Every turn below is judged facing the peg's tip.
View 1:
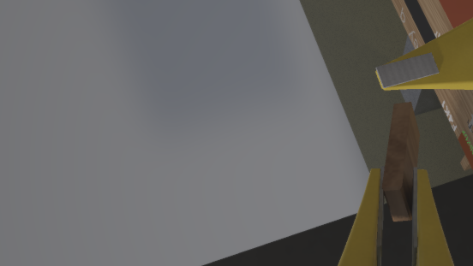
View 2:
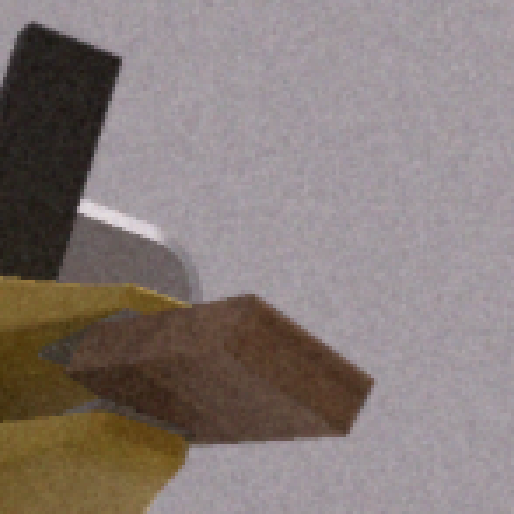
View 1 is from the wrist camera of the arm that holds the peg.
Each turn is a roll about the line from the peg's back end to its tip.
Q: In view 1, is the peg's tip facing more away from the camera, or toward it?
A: away
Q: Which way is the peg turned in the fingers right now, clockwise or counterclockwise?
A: clockwise
